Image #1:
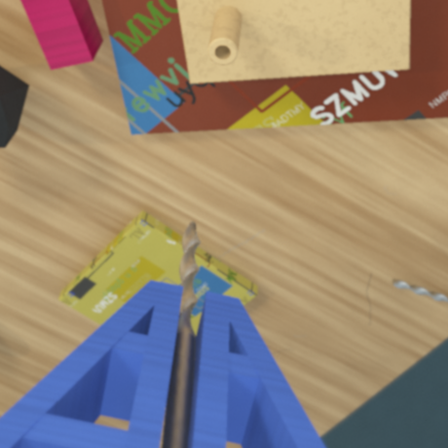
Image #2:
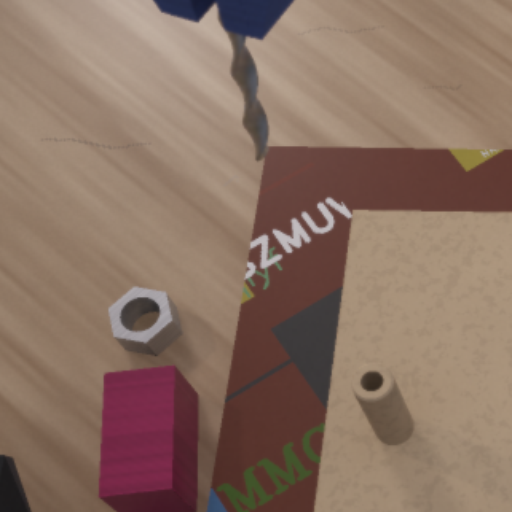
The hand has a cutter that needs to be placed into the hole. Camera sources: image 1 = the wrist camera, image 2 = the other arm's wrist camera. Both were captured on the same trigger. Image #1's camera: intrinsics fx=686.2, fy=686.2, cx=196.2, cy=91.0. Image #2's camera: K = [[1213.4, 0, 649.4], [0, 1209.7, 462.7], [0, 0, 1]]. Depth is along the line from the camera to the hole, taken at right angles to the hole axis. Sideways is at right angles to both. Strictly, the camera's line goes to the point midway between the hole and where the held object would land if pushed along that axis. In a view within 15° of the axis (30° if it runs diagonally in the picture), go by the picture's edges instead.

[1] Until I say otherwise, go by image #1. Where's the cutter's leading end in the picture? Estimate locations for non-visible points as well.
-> [192, 229]

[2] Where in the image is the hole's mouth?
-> [222, 52]

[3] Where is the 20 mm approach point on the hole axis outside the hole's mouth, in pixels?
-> [216, 90]

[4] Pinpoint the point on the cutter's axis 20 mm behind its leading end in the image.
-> [187, 299]

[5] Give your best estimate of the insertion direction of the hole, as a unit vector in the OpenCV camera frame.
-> [0.11, -0.50, 0.86]

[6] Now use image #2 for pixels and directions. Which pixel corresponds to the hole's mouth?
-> [371, 381]

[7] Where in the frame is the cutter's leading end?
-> [261, 152]

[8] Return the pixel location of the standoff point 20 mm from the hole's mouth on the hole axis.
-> [346, 329]

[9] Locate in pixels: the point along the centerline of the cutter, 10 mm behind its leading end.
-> [248, 93]

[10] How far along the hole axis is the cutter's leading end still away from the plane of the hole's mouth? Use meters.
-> 0.0687 m

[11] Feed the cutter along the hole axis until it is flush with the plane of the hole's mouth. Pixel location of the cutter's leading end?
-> [372, 379]

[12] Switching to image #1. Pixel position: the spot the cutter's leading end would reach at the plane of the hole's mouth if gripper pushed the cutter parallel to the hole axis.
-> [222, 51]

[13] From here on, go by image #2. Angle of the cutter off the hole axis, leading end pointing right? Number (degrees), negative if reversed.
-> -10

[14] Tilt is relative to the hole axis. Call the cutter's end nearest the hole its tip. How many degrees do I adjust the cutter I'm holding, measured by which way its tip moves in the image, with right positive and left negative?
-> 10°

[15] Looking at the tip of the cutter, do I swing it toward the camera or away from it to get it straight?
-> Away

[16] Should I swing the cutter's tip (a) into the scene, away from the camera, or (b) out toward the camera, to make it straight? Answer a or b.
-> a

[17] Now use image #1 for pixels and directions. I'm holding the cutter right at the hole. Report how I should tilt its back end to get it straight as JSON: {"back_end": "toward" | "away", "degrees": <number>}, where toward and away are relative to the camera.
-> {"back_end": "away", "degrees": 12}

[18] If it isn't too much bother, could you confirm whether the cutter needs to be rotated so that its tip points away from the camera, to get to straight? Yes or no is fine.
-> No
